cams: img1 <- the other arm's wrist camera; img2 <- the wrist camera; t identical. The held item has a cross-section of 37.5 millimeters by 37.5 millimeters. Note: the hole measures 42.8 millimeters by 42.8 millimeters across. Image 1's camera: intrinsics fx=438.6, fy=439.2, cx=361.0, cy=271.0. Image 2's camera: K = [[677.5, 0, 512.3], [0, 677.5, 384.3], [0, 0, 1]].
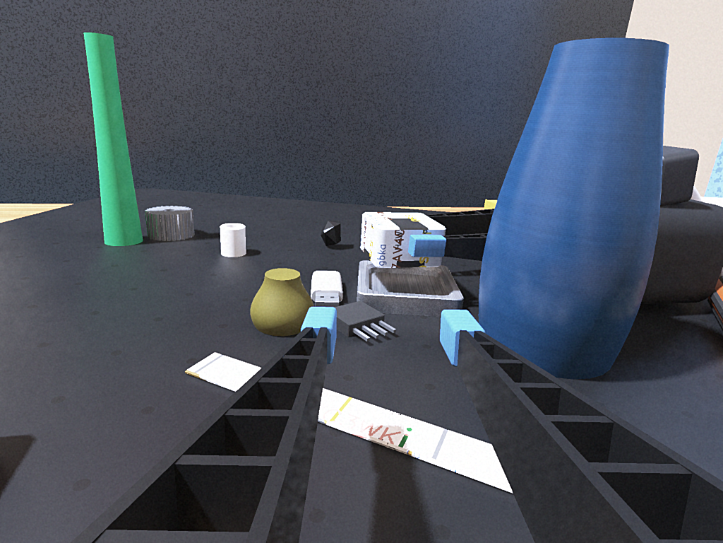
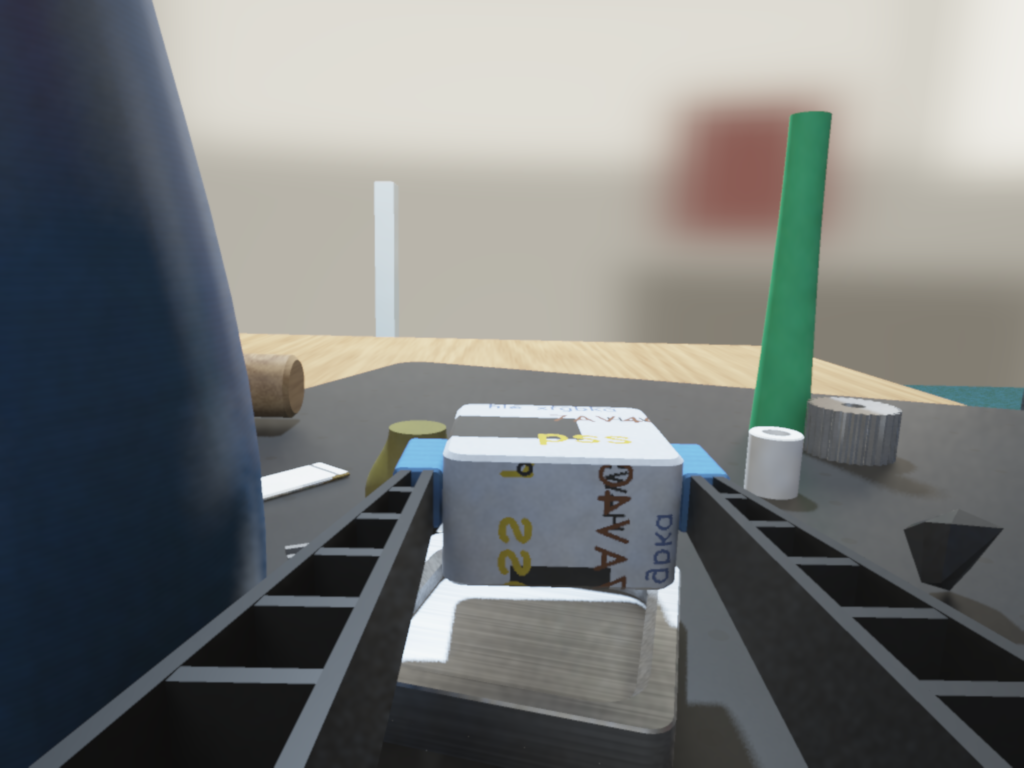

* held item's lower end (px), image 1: (399, 257)
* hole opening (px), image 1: (407, 277)
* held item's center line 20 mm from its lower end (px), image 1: (402, 222)
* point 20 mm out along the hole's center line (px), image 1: (410, 243)
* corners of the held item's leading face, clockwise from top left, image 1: (360, 248), (417, 247), (441, 266), (376, 268)
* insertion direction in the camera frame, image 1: [-0.06, 0.94, 0.33]
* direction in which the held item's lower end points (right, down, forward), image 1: [-0.06, 0.94, 0.33]
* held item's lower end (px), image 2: (552, 541)
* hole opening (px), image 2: (523, 605)
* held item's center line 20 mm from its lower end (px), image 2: (556, 435)
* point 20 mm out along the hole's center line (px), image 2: (526, 500)
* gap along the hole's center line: 10.8 mm
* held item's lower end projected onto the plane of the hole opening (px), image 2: (550, 595)
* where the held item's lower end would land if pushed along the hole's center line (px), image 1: (397, 274)

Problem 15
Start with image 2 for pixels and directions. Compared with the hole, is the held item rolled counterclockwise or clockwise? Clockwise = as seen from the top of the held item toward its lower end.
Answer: counterclockwise

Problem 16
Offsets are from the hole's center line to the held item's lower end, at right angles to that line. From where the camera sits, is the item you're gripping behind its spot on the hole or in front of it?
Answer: Behind

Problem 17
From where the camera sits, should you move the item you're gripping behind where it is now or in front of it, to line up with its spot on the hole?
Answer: In front

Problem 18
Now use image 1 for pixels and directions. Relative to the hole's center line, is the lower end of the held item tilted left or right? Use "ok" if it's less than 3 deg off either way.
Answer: ok
